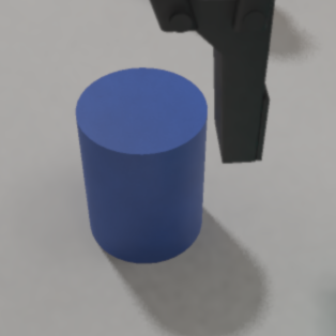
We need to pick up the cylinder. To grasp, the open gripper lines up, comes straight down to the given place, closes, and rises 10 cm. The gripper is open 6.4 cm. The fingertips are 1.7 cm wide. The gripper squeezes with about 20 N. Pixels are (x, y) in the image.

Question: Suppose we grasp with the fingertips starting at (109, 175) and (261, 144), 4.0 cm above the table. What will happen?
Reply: A finger hits the cylinder on the way in.
